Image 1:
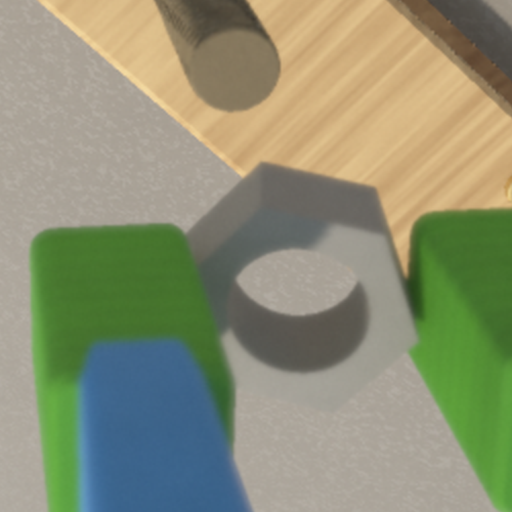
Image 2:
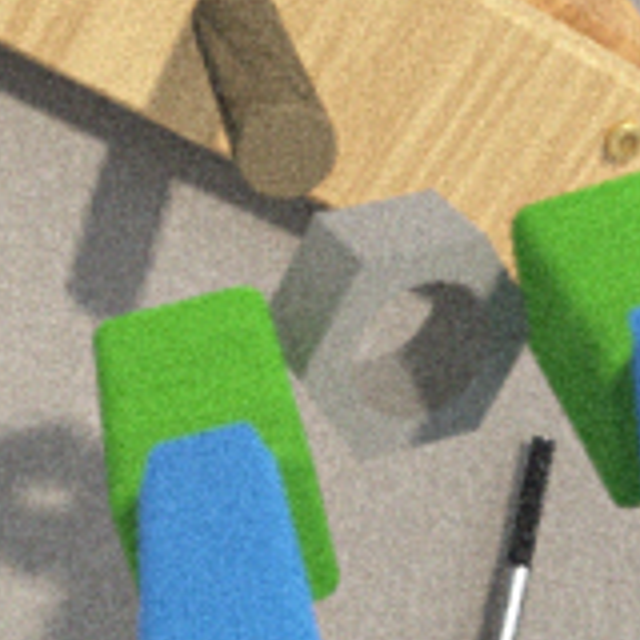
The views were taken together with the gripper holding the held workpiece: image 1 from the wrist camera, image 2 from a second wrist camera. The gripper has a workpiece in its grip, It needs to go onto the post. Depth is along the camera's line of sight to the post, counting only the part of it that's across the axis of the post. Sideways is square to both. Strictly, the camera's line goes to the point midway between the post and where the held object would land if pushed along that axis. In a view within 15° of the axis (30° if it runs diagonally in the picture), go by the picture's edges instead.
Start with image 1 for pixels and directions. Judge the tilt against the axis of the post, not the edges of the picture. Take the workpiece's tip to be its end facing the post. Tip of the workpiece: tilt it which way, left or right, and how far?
11° to the left
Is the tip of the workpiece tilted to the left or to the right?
The tip is tilted to the right.
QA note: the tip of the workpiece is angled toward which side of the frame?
Right
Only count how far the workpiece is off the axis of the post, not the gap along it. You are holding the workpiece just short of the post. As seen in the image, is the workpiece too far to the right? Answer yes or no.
No
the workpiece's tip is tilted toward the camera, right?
no
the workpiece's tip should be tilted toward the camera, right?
yes
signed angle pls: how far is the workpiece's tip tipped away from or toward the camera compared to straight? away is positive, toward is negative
+6°
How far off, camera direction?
1.8 mm too far from the camera.
